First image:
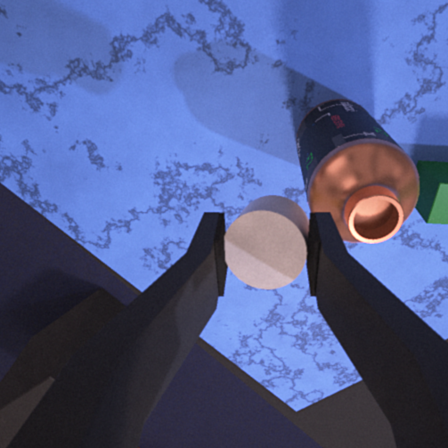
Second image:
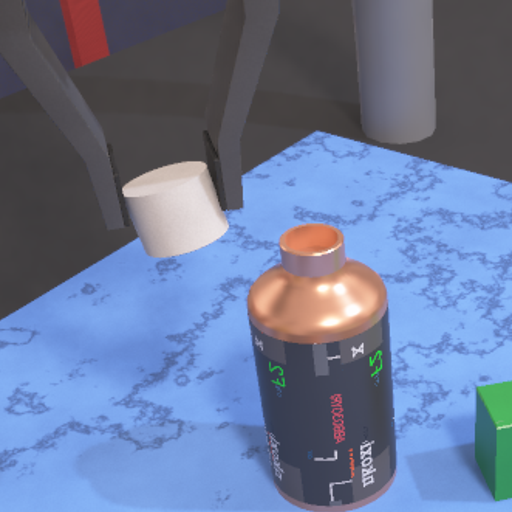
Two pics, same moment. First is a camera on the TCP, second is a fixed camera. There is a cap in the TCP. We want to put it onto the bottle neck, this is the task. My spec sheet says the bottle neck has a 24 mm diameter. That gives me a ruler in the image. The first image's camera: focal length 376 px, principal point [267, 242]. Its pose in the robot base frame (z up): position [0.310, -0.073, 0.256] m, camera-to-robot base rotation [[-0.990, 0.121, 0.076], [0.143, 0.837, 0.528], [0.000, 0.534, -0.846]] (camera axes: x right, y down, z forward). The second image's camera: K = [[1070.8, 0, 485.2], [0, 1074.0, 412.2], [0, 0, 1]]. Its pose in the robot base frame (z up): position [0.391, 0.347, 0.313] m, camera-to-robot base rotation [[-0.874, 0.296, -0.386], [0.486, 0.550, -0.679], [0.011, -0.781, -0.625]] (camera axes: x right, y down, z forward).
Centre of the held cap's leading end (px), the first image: [274, 230]
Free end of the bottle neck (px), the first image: [376, 220]
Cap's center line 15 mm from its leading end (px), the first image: [267, 243]
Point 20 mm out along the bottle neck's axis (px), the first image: [388, 245]
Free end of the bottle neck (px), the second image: [311, 238]
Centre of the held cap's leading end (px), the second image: [187, 238]
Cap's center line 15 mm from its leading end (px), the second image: [171, 199]
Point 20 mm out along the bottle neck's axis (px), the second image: [306, 189]
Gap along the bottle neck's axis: 8.4 mm
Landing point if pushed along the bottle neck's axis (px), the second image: [191, 259]
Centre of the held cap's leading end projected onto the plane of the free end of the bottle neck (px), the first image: [273, 220]
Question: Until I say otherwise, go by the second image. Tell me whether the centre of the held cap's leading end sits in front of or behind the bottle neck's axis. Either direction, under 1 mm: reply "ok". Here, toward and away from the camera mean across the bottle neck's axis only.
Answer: In front
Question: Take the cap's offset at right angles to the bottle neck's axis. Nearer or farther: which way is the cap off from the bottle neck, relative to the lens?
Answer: Nearer
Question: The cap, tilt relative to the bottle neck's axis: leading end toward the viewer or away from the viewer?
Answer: Toward
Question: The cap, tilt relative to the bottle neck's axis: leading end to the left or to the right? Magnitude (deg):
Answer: 11° right
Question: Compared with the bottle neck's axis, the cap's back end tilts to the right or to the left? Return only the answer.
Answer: Left
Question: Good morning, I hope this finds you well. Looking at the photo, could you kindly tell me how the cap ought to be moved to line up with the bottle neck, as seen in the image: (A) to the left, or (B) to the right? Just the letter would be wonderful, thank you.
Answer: B
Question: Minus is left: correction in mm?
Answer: 43.6 mm
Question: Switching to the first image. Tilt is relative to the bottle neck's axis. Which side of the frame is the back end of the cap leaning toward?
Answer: Left
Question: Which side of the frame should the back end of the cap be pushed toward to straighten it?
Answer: Right
